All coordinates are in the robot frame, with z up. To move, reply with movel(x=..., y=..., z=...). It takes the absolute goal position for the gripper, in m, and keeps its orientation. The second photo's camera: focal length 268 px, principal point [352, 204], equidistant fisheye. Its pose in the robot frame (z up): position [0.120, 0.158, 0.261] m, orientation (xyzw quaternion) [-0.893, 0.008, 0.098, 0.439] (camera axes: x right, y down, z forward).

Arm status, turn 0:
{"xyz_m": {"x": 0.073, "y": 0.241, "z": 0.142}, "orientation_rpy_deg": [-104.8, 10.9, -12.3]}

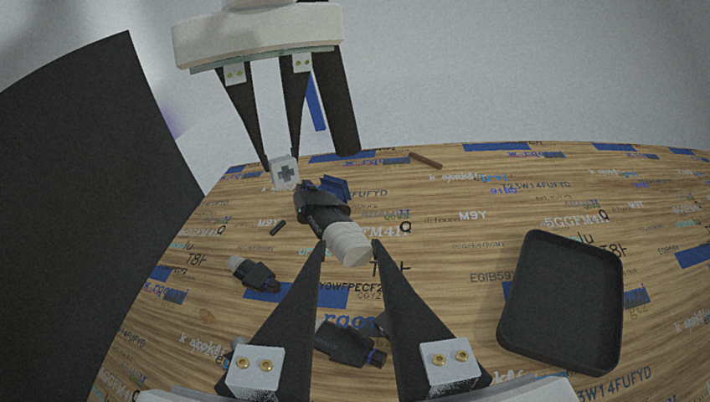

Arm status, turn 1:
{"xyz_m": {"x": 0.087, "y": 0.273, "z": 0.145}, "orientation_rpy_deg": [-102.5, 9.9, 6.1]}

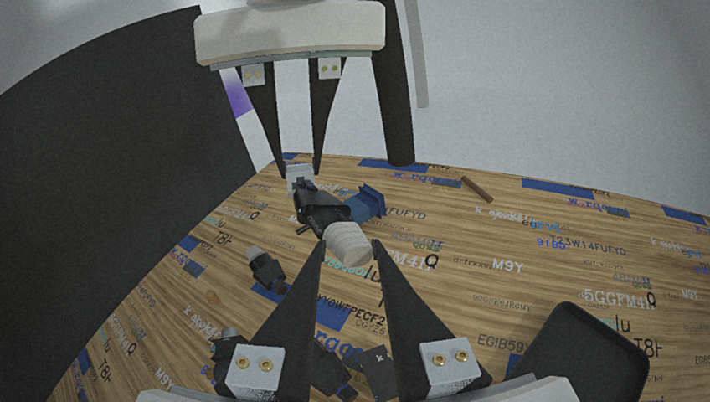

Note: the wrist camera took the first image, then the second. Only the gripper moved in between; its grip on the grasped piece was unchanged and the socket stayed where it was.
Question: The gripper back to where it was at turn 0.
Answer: movel(x=0.073, y=0.241, z=0.142)
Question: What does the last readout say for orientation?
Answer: [-102.5, 9.9, 6.1]
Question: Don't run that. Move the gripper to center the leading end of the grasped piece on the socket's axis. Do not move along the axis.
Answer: movel(x=0.085, y=0.272, z=0.146)
